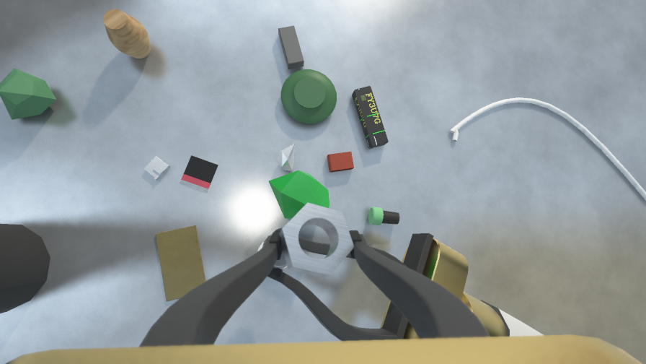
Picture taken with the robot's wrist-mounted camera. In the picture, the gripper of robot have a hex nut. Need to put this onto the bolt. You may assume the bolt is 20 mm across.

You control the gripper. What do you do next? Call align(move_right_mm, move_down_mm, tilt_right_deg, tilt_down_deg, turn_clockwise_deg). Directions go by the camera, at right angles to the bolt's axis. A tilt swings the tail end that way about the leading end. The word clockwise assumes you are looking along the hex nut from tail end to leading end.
align(-16.4, 2.5, -2, 4, 0)
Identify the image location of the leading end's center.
(311,243)
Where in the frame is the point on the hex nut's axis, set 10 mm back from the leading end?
(315,240)
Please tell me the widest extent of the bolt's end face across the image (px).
33
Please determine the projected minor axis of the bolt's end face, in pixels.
32
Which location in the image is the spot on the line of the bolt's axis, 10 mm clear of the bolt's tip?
(280,247)
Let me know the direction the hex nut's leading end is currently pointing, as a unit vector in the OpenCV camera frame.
[-0.23, 0.34, 0.91]
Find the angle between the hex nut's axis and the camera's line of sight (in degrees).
15
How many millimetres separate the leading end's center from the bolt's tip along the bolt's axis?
Unclear when looking along the axis: probably 0 to 16 mm. A look from the side would settle it.
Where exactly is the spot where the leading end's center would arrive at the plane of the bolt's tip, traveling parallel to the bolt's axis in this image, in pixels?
(308,245)
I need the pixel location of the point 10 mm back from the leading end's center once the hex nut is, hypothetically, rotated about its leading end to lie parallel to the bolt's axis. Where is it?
(315,241)
